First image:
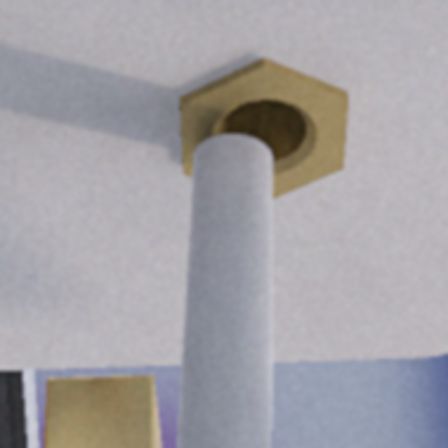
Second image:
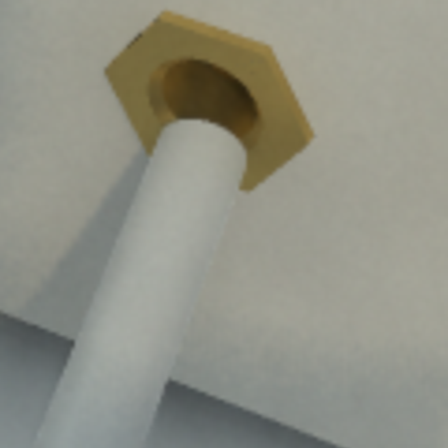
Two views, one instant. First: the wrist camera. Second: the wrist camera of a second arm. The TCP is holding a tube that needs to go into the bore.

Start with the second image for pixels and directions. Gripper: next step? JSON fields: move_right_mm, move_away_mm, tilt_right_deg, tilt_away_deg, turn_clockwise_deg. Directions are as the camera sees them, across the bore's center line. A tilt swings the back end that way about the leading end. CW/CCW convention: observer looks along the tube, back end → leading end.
{"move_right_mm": -2.5, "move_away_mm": -3.6, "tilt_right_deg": -8, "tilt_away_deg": -2, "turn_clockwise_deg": 0}
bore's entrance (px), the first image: (263, 138)
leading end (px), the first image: (232, 158)
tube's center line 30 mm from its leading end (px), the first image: (226, 366)
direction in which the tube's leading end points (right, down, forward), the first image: [0.06, -0.73, 0.68]
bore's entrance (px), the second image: (204, 107)
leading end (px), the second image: (203, 151)
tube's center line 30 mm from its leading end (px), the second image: (123, 356)
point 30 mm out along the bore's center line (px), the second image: (90, 285)
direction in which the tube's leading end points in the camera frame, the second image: [0.34, -0.68, 0.65]
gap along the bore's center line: 2.5 mm
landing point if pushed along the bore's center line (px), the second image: (211, 137)
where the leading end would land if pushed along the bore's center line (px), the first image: (231, 145)
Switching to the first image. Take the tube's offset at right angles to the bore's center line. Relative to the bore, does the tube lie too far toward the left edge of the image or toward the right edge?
It lies too far toward the left edge.
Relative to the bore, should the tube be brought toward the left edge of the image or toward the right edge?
It should be brought toward the right edge.
